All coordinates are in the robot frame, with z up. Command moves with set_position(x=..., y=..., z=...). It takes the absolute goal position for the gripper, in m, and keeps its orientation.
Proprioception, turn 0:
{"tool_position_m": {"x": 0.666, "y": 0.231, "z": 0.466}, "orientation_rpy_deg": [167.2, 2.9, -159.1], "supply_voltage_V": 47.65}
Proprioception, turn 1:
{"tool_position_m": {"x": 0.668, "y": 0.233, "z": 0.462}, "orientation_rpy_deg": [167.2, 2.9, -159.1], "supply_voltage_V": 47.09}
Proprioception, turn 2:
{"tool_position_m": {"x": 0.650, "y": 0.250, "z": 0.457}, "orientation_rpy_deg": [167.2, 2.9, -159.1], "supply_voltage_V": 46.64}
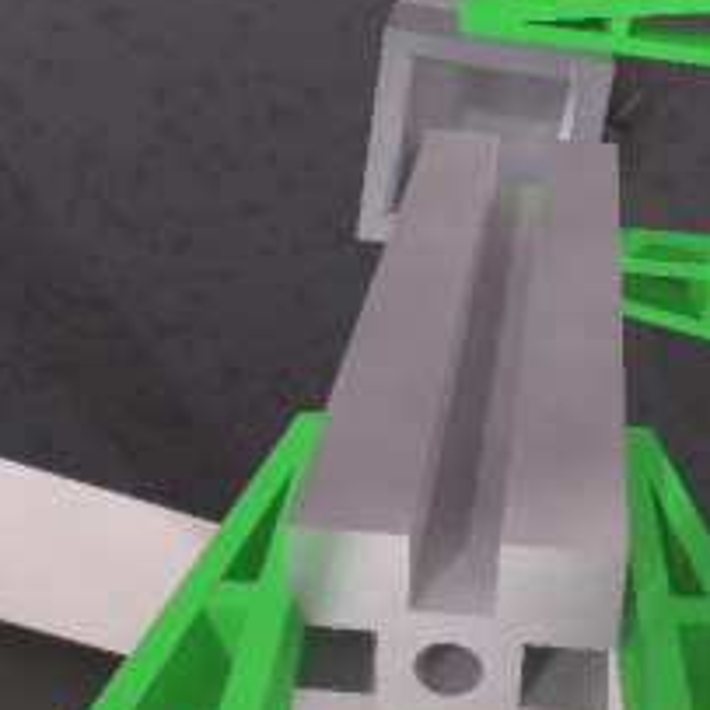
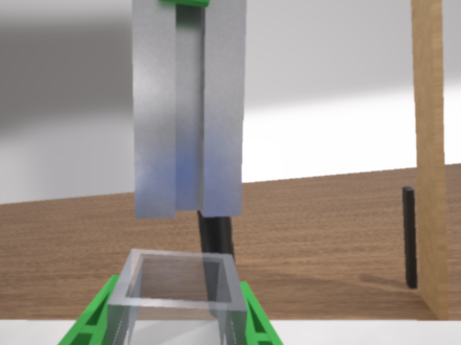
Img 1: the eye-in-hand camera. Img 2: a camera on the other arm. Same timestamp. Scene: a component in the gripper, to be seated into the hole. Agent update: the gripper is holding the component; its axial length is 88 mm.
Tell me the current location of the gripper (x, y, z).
{"x": 0.650, "y": 0.250, "z": 0.457}
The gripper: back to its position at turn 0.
set_position(x=0.666, y=0.231, z=0.466)
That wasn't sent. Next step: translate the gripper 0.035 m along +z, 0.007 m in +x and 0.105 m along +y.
set_position(x=0.657, y=0.355, z=0.492)
